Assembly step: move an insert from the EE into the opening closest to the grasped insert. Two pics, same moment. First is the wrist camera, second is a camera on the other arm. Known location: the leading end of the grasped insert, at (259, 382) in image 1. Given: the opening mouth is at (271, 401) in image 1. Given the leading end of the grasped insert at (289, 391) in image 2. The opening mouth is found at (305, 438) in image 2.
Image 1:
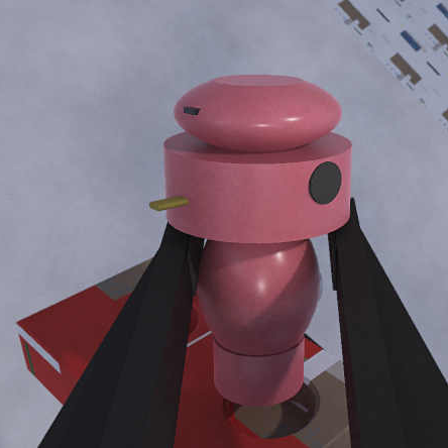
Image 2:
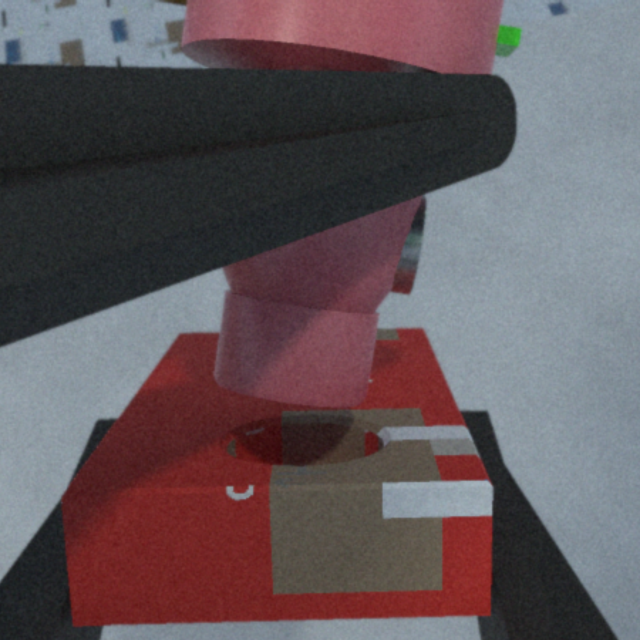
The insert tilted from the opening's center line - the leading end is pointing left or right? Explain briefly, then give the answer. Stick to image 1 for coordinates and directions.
Leading end at (259, 382)
50 mm back along its center line: (258, 157)
If it were straight, that would be at (244, 175)
The difference has a component of 15.5 px right
At about 5.22 px/mm, that's 15.5 / 5.22 = 3.0 mm
Its back end leans asin(3.0 / 50) = 3° that way, so its leading end points left
Final answer: Left
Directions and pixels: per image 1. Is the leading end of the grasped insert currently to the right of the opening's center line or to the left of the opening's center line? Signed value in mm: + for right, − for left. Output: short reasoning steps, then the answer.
Leading end at (259, 382), opening at (271, 401)
Gap along the axis ≈ 5.7 mm
Pushed straight in, it lands at (260, 402)
Its miss has a component of 11.0 px left
Scale that way ≈ 4.57 px/mm
Offset = 11.0 / 4.57 = 2.4 mm
Final answer: -2.4
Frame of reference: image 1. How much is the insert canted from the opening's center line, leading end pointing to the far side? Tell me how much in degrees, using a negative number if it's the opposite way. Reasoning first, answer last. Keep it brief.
If it were straight, the insert would be seen about 48° from end-on
It's seen about 60° from end-on
Its back end leans 60 - 48 = 12° to the far side, so its leading end points to the near side
Final answer: -12
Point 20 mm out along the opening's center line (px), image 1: (266, 328)
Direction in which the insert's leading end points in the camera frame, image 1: [-0.02, 0.97, 0.26]
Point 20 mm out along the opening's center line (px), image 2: (300, 279)
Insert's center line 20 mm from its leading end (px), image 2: (312, 232)
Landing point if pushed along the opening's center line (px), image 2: (291, 434)
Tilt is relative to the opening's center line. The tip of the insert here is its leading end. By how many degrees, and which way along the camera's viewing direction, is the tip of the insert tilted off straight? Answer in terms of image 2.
6° toward the camera
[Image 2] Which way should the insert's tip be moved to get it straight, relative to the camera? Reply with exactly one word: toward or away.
away
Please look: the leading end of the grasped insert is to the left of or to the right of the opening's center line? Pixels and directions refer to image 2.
Left
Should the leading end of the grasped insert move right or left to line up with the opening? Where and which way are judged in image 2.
Right
